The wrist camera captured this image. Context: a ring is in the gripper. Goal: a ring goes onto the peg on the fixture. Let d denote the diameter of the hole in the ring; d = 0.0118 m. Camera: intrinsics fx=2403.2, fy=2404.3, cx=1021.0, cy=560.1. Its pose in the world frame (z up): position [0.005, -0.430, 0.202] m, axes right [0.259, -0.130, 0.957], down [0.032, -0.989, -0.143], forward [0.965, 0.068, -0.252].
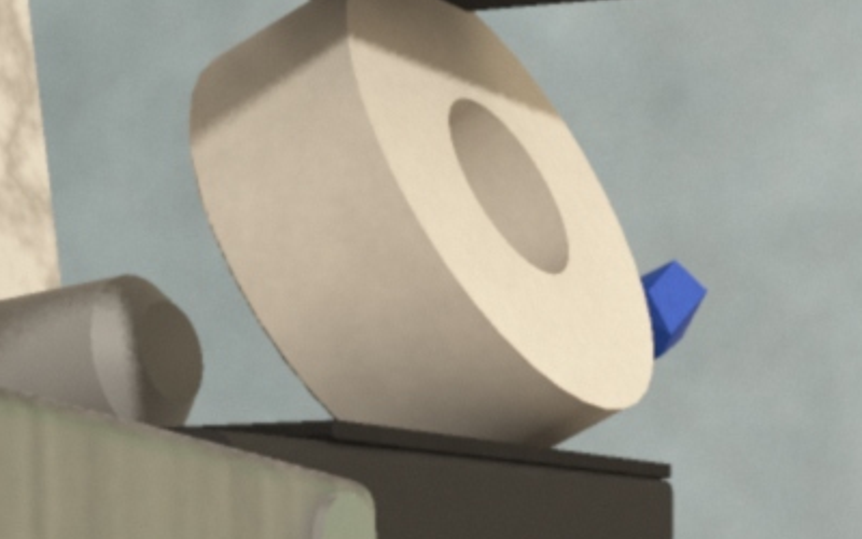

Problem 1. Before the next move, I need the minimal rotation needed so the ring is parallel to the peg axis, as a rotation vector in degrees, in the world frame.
[17, 1, 0]

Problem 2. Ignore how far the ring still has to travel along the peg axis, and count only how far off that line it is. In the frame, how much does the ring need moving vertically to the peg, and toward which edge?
2.6 mm, toward the bottom edge

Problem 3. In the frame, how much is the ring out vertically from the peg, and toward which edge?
2.6 mm, toward the top edge

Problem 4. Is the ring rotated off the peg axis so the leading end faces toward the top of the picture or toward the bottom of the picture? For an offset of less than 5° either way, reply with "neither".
Down

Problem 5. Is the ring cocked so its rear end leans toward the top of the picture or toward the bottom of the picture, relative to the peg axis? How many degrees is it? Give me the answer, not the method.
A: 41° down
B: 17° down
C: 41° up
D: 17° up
D

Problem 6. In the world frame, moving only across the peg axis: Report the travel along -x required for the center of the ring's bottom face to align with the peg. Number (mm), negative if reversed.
-0.4
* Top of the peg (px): (172, 352)
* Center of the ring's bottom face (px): (358, 273)
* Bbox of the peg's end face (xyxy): [139, 300, 203, 403]
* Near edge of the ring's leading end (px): (237, 290)
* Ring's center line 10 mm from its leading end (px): (491, 197)
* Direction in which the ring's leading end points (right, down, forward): [-0.87, 0.43, 0.24]
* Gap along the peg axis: 13.7 mm
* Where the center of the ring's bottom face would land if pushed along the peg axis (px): (163, 311)
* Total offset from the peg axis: 2.6 mm
